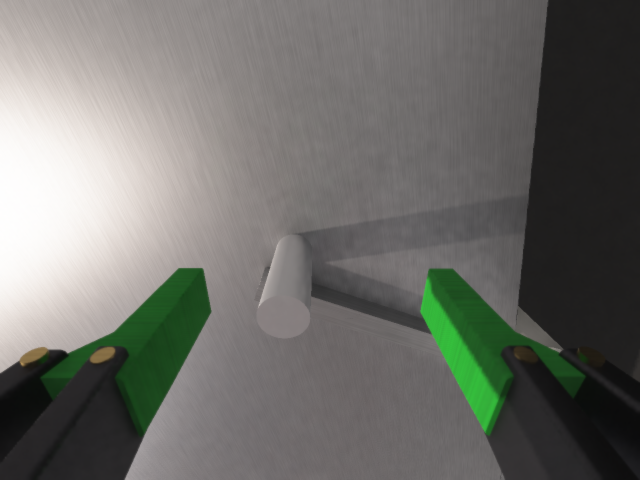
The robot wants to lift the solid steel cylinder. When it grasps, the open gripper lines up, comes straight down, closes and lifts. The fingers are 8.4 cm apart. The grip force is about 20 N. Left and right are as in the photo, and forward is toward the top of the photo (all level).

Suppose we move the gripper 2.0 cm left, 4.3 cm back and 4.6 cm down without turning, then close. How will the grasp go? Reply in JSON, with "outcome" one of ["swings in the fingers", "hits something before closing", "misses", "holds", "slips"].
{"outcome": "holds"}

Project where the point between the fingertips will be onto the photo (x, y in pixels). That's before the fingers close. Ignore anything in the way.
[284, 307]
